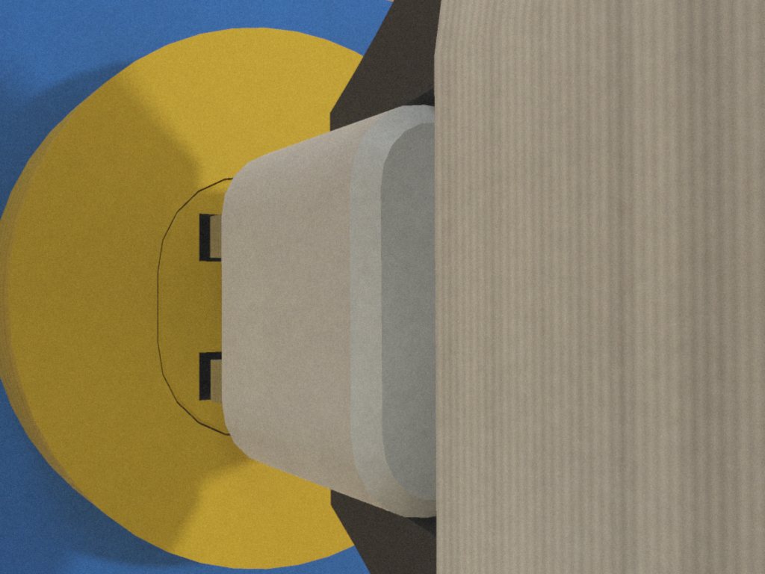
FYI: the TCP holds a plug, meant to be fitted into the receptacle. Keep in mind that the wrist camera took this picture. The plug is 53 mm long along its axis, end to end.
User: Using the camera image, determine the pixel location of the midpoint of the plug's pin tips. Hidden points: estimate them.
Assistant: (276, 308)
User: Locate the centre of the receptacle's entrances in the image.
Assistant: (268, 306)
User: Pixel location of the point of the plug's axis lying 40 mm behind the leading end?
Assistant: (423, 309)
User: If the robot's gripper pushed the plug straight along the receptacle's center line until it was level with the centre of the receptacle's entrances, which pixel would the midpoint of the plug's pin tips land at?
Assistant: (265, 307)
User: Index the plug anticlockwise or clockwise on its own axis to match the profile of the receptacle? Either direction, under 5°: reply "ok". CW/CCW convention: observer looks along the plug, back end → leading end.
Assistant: ok
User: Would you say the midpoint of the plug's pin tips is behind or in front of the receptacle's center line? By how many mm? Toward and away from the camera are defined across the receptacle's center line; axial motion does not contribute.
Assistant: in front, 1 mm
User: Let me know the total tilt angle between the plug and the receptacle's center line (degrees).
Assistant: 0°
